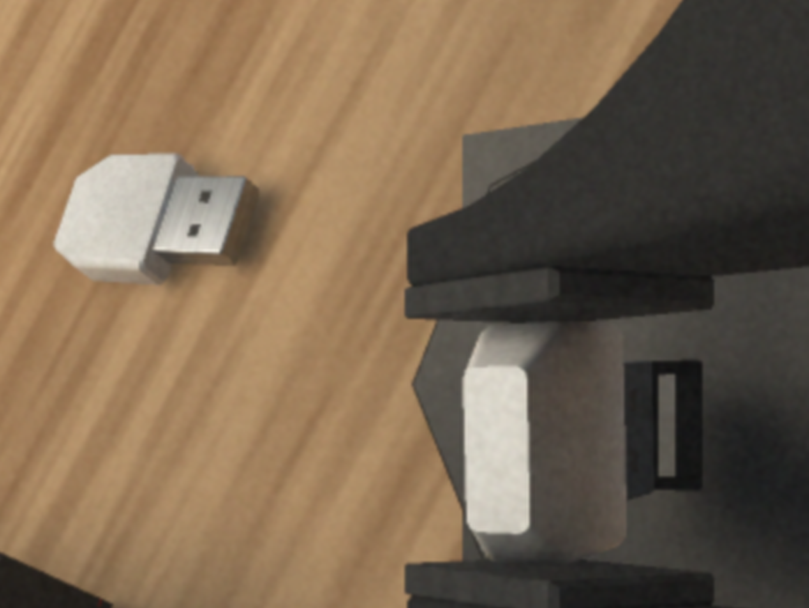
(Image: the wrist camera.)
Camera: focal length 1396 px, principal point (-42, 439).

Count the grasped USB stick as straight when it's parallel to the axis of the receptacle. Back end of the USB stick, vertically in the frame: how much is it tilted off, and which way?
4°, down
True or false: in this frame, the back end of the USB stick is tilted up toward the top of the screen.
False
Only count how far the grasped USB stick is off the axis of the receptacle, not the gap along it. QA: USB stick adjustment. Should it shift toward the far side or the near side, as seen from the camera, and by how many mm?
Near side, 1.9 mm
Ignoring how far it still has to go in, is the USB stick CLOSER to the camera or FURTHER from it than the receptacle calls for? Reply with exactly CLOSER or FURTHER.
FURTHER
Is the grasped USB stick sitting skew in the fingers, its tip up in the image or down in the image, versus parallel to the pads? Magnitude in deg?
Up, 4°
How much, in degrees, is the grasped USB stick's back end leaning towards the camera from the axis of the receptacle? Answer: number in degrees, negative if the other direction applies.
0
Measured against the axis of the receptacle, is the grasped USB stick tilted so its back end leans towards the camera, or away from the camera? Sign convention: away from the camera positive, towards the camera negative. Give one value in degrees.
0
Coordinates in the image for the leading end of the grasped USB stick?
(627, 427)
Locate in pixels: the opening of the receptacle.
(674, 425)
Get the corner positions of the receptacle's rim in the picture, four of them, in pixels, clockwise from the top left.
(647, 361), (702, 359), (702, 491), (647, 490)
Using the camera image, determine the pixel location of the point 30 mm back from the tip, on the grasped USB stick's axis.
(500, 449)
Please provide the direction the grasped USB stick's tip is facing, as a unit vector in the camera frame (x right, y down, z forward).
[0.67, -0.06, 0.74]
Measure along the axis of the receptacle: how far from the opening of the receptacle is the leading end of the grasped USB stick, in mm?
Hard to tell when looking along the axis: roughly 3 to 18 mm. A side view would settle it.
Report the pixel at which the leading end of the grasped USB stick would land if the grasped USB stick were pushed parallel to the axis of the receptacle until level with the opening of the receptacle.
(652, 427)
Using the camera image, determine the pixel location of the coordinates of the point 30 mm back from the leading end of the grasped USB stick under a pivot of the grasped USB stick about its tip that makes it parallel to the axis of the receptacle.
(500, 424)
